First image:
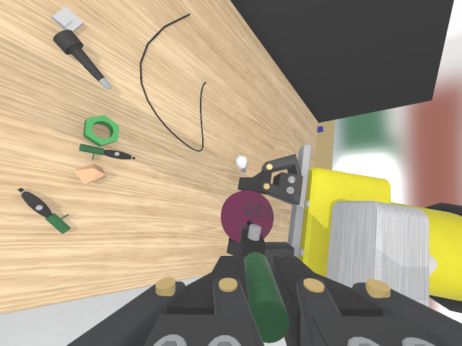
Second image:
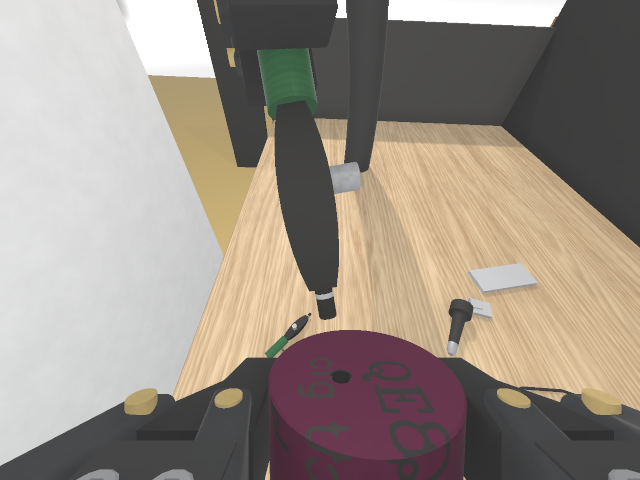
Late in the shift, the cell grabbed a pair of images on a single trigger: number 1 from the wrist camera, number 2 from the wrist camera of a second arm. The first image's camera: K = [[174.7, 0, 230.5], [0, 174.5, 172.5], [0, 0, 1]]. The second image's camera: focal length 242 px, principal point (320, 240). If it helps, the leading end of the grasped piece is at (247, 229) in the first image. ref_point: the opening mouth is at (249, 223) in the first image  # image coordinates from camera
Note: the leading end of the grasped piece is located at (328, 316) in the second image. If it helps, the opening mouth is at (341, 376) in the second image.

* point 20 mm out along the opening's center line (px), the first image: (254, 228)
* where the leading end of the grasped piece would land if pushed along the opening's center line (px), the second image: (327, 367)
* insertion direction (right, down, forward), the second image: [0.00, 1.00, 0.07]
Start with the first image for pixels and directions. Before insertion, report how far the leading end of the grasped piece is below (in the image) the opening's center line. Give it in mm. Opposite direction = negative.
2.0
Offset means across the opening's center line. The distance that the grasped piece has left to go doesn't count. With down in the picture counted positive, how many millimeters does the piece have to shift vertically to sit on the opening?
-2.0 mm
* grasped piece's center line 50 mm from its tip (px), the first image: (257, 273)
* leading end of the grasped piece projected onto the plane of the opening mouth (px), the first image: (244, 226)
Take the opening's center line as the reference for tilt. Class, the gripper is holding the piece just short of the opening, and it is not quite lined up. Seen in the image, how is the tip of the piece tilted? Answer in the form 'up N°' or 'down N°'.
up 9°
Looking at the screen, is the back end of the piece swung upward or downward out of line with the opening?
downward
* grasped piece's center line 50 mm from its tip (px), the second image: (287, 80)
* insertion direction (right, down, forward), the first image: [-0.05, 0.15, 0.99]
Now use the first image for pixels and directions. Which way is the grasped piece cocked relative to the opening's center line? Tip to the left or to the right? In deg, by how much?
right, 4°
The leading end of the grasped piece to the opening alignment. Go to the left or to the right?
right
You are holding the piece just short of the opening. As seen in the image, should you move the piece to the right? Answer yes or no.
Yes
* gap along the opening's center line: 11.3 mm
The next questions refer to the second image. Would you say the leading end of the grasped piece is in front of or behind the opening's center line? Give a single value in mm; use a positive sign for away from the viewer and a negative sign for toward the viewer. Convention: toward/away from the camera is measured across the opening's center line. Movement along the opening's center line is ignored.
2.9
